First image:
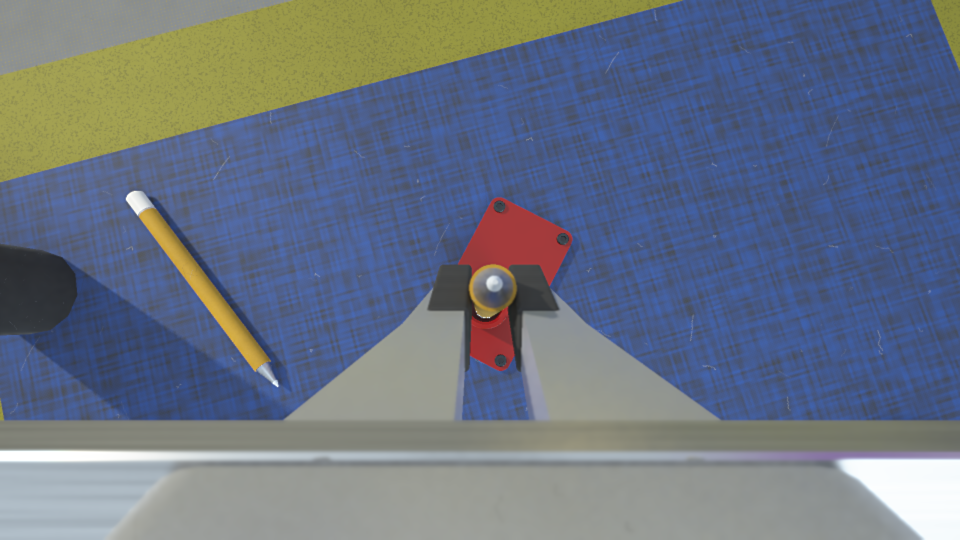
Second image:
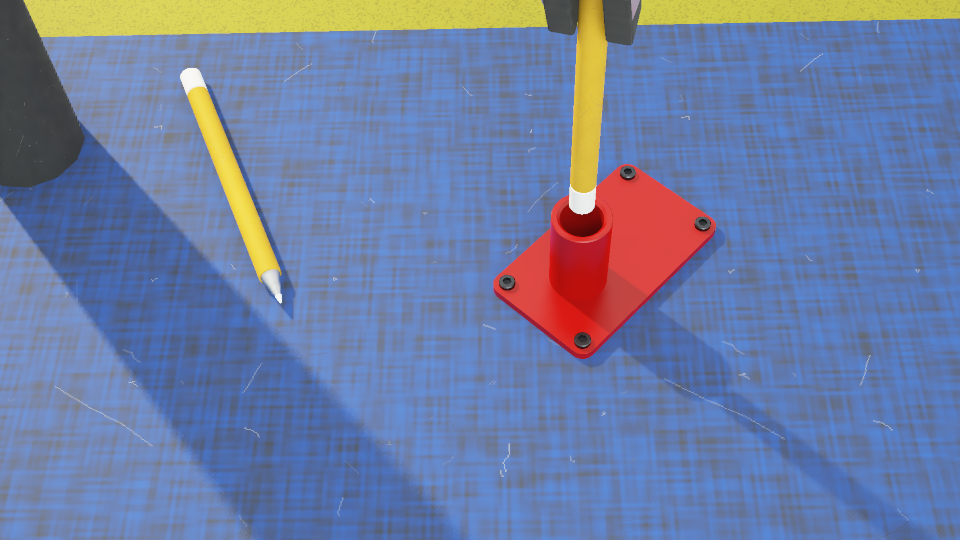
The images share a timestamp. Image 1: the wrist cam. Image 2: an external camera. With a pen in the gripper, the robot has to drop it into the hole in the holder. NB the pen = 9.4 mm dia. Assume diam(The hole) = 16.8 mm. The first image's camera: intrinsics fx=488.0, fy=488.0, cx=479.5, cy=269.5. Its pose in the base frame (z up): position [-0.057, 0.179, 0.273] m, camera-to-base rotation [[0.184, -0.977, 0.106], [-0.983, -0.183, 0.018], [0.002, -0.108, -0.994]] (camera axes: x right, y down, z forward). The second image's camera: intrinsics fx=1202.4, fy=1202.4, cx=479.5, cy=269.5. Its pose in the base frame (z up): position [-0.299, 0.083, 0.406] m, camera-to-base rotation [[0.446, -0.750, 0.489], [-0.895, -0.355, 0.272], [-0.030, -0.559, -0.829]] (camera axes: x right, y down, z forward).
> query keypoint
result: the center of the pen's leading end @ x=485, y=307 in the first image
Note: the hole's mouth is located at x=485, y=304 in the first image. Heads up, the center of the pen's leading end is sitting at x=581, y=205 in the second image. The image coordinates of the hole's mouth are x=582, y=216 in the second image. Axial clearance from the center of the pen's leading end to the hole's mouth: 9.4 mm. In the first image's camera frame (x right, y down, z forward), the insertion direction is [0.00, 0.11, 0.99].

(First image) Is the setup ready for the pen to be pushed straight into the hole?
Yes. It's lined up and straight, so slide it straight in.
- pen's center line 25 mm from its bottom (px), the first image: x=486, y=305
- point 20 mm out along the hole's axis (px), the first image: x=486, y=302
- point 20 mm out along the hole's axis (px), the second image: x=584, y=183
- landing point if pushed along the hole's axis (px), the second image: x=580, y=220
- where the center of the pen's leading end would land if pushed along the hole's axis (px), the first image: x=485, y=308
